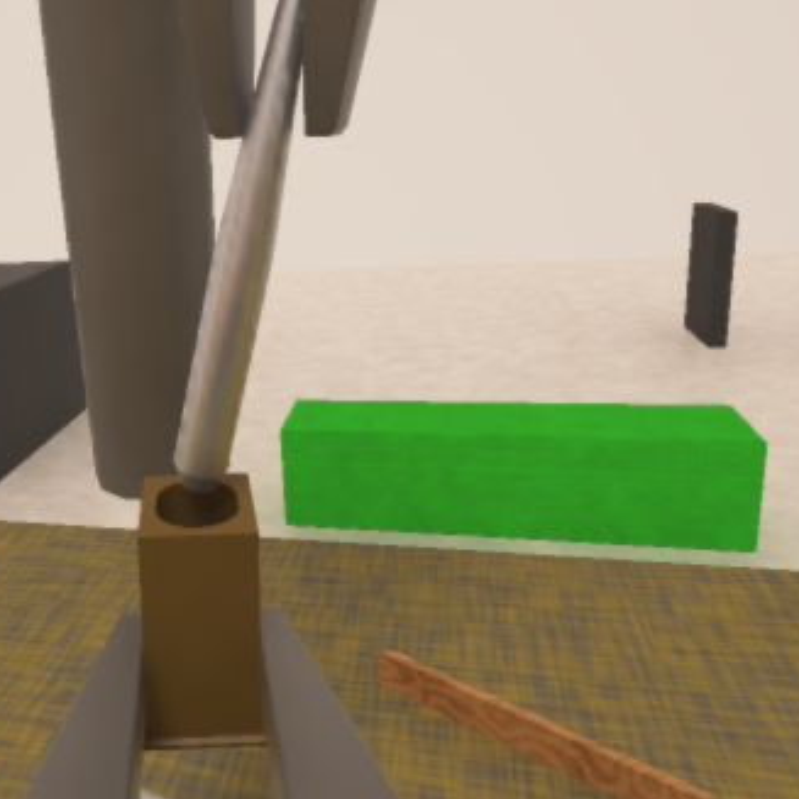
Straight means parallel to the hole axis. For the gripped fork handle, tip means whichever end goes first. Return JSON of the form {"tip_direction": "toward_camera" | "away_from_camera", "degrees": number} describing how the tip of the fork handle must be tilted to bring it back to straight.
{"tip_direction": "toward_camera", "degrees": 3}
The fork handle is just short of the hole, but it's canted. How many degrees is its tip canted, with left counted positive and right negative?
+12°
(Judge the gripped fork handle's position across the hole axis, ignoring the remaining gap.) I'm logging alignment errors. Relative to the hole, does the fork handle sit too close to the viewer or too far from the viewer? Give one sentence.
It sits too far from the viewer.
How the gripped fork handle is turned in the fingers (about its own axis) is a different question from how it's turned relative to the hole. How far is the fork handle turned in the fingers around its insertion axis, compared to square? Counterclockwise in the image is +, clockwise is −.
23°
